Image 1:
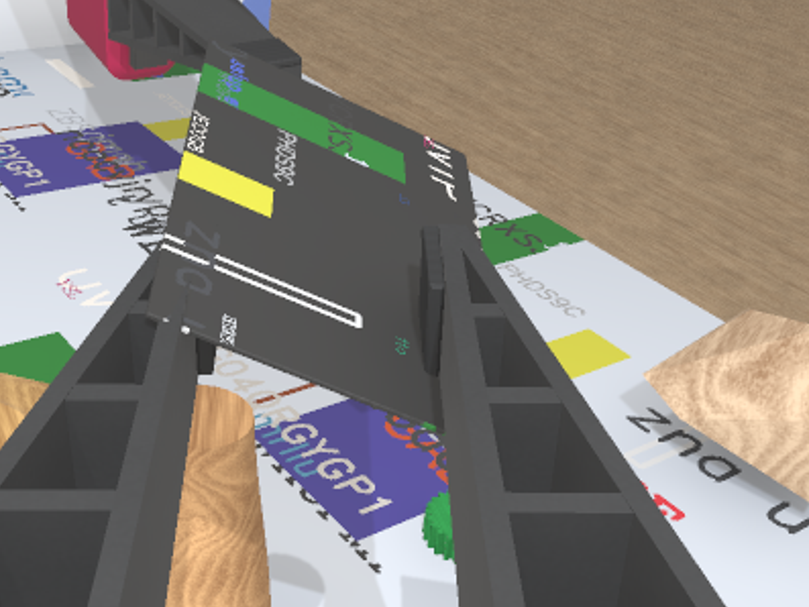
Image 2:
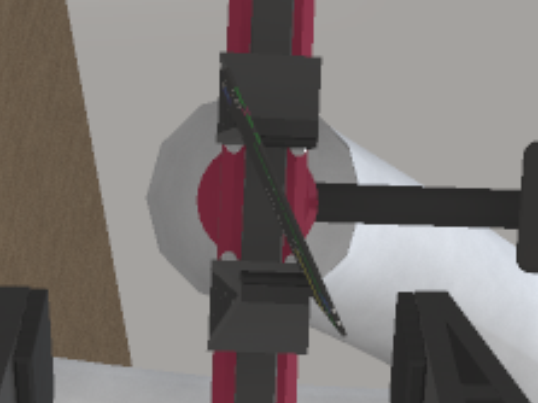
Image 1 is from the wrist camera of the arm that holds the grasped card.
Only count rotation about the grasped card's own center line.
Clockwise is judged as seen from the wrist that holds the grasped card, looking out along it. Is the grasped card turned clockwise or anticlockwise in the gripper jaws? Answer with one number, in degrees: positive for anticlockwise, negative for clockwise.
-26
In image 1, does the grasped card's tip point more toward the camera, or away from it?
away
